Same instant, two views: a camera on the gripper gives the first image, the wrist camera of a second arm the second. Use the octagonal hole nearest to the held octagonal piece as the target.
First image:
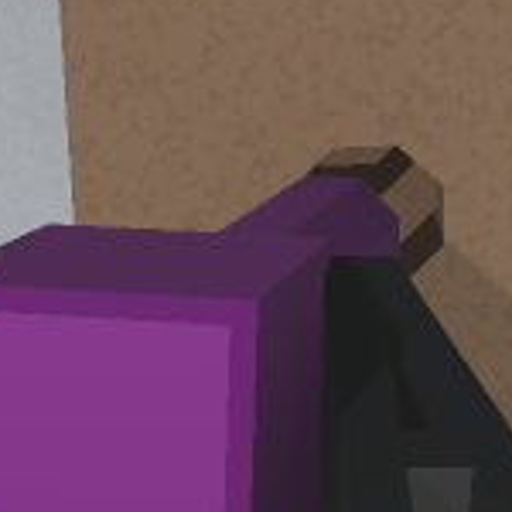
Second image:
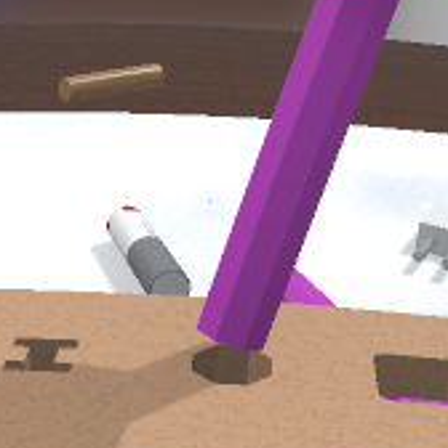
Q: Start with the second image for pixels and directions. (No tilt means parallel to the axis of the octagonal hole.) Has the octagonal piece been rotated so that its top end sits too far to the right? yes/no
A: yes
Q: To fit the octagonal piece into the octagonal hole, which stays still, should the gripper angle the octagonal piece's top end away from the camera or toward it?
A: Angle the top end 10 degrees toward the camera.
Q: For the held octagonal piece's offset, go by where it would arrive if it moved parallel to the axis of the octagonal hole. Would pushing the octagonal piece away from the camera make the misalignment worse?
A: Yes
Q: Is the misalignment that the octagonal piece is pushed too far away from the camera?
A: Yes
